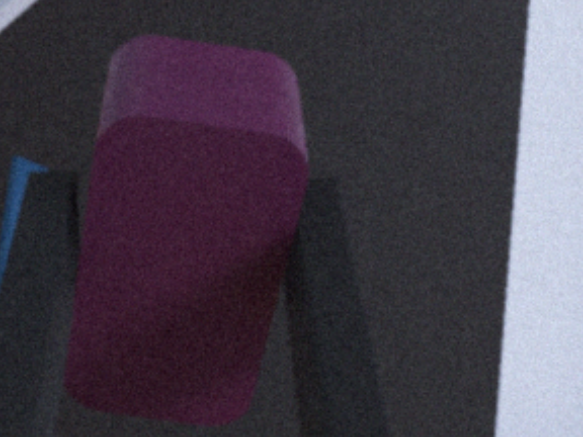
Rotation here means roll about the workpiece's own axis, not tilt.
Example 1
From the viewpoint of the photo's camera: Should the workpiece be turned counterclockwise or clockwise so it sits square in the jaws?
Counterclockwise
